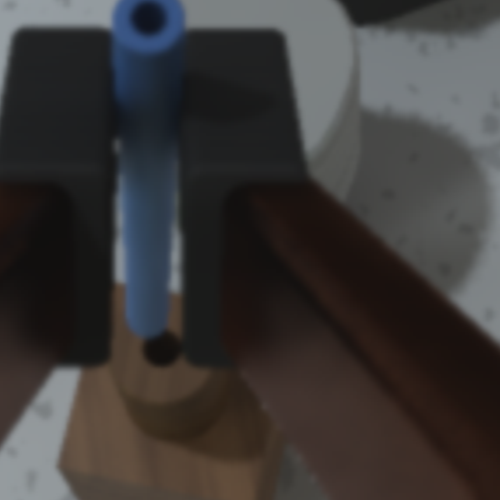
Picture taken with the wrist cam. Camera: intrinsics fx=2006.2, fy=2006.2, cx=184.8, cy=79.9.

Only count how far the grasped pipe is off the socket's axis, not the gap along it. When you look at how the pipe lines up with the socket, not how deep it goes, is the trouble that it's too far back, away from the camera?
No
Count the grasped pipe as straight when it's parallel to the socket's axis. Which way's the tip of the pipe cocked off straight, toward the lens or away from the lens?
Away
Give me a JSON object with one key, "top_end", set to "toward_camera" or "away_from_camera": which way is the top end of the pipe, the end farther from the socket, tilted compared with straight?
{"top_end": "toward_camera"}
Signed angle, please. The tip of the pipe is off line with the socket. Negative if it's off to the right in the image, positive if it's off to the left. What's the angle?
3°
